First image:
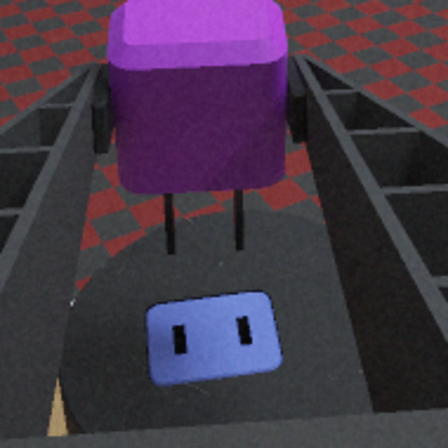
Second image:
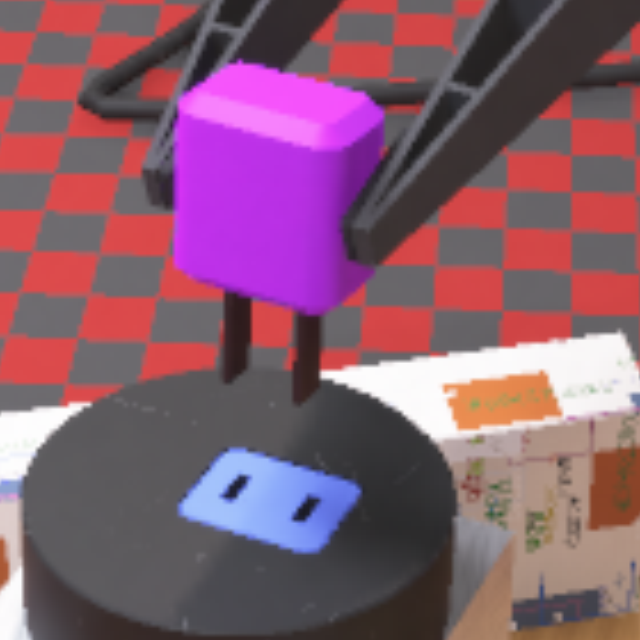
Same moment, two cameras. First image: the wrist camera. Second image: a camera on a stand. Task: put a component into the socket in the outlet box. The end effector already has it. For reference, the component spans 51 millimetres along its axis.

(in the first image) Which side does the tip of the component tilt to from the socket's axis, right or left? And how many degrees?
left, 1°

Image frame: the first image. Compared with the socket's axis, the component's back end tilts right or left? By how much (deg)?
right, 1°

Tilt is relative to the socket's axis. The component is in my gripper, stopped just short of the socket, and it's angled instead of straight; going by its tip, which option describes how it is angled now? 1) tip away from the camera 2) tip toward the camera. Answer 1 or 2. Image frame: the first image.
1

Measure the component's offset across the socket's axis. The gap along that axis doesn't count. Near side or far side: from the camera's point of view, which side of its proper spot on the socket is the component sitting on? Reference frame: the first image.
Far side

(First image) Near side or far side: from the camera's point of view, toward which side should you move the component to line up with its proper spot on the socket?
Near side

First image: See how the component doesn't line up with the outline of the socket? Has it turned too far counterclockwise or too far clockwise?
clockwise
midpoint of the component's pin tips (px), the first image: (205, 241)
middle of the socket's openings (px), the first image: (212, 335)
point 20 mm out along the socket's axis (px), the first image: (206, 257)
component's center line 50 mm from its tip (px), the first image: (196, 22)
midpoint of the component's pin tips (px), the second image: (270, 386)
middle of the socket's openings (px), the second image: (270, 498)
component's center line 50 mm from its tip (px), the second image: (281, 97)
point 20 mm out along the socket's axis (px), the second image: (273, 398)
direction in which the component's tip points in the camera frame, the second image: [-0.07, 0.90, 0.43]
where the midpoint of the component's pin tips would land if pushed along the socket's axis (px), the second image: (267, 502)
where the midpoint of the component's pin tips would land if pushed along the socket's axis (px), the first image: (211, 330)

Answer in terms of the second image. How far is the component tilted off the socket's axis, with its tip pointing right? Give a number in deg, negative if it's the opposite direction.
-1
